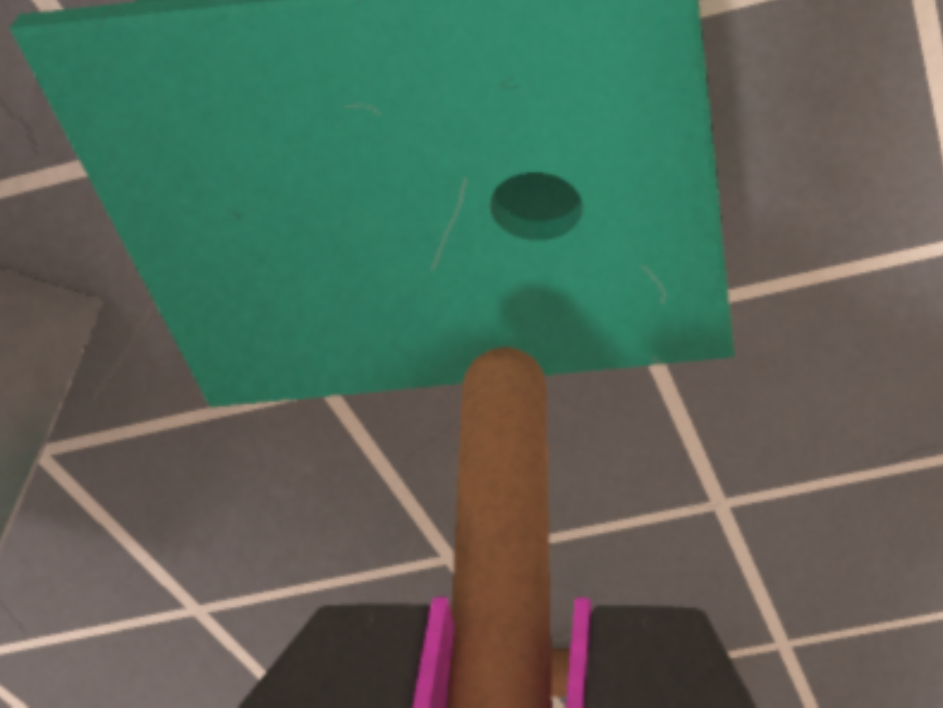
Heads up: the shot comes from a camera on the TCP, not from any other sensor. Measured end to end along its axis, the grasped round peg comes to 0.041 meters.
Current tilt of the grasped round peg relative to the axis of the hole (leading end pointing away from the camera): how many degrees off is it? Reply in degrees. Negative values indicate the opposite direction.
+0.5
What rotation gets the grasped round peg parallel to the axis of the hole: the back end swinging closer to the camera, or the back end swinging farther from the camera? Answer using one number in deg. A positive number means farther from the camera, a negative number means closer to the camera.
+0.5
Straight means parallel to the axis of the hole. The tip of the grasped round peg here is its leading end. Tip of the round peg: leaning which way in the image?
Left
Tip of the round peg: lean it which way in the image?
Right
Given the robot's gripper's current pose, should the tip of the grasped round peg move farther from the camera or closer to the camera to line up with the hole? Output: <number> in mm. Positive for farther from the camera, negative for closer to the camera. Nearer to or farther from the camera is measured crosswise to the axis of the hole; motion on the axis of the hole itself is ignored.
-7.1
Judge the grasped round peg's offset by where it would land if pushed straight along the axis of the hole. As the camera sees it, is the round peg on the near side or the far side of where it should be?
the far side
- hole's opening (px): [536, 207]
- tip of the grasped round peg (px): [504, 358]
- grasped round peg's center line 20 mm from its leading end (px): [500, 640]
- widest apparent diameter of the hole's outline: 93 px
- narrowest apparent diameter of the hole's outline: 68 px
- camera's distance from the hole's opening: 8.5 cm
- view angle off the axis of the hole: 42.4 degrees
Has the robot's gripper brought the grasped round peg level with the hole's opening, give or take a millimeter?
no
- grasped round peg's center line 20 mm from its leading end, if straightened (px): [479, 642]
